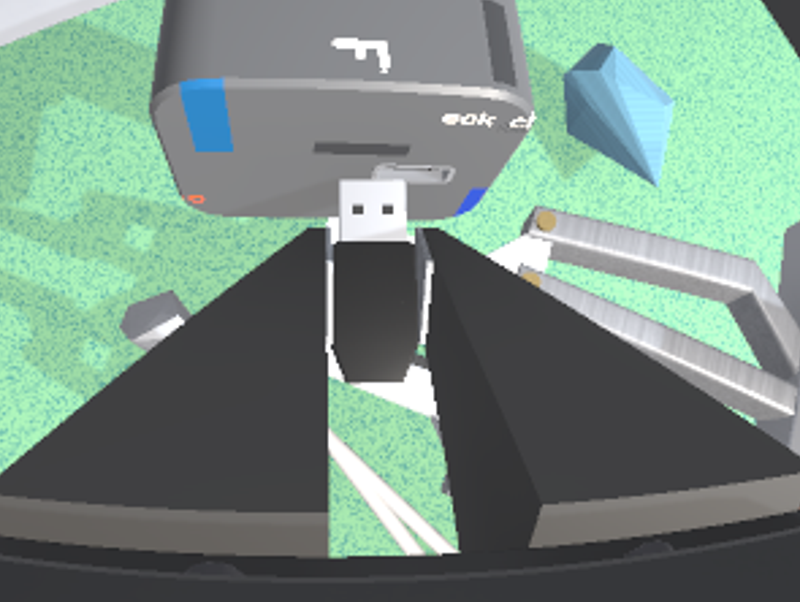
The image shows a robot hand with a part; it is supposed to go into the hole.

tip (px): [371, 183]
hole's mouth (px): [413, 174]
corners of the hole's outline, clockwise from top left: [380, 166], [450, 169], [444, 181], [376, 178]
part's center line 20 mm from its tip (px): [373, 290]
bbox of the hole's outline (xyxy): [376, 166, 450, 181]
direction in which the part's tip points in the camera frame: [0.00, -0.98, 0.19]
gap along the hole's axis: 0 mm
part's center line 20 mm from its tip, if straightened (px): [373, 288]
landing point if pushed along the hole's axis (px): [371, 181]

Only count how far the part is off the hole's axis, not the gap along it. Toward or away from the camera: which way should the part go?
Toward the camera

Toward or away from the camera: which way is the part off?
Away from the camera

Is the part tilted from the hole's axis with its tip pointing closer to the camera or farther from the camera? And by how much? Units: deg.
4.4° closer
